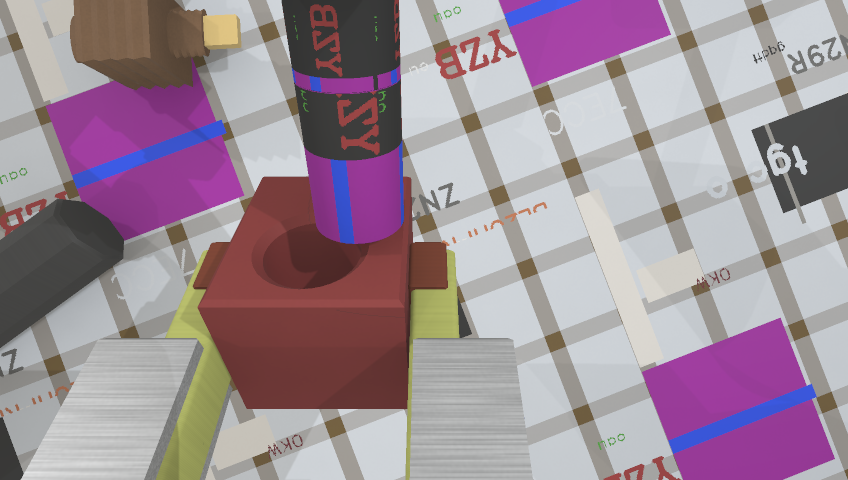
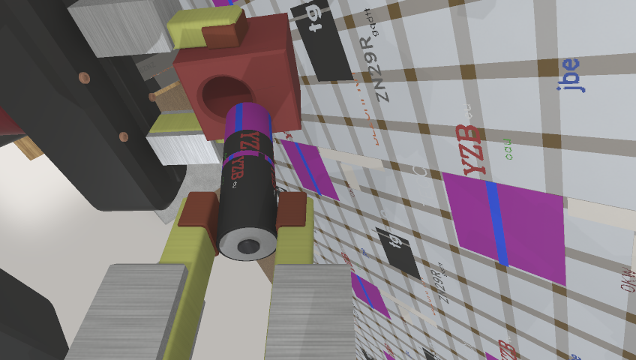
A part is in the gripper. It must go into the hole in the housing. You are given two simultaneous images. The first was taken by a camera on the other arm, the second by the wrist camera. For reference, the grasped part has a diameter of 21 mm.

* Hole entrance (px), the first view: [311, 246]
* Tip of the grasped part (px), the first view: [360, 219]
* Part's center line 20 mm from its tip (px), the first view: [353, 141]
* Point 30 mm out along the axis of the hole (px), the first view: [285, 128]
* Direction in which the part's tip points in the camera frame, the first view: [-0.01, 0.82, 0.57]
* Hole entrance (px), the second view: [227, 101]
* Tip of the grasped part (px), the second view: [248, 120]
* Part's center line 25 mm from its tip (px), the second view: [248, 155]
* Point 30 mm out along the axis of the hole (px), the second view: [216, 143]
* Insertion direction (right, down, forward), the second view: [-0.05, -0.71, 0.70]
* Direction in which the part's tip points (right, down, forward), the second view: [-0.14, -0.71, 0.69]
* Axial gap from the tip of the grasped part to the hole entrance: 2 mm
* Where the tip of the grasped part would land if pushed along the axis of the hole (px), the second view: [249, 118]
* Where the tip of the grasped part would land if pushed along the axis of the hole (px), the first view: [361, 226]

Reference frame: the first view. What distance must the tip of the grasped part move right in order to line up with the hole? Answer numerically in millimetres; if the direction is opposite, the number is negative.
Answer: -12

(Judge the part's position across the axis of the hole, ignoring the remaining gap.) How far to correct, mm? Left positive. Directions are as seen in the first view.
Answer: 12 mm

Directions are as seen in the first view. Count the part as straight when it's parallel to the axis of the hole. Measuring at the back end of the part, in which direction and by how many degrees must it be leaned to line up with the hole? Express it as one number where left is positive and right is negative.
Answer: +2°

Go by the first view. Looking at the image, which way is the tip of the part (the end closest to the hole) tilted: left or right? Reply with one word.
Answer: left

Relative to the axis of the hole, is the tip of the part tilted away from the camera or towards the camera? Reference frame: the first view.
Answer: Towards

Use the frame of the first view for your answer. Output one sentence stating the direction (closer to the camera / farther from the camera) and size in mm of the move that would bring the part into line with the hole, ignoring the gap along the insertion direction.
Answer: Move it 5 mm closer to the camera.

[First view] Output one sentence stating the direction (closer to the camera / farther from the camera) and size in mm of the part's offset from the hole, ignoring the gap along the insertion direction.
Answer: The part is 5 mm farther from the camera.
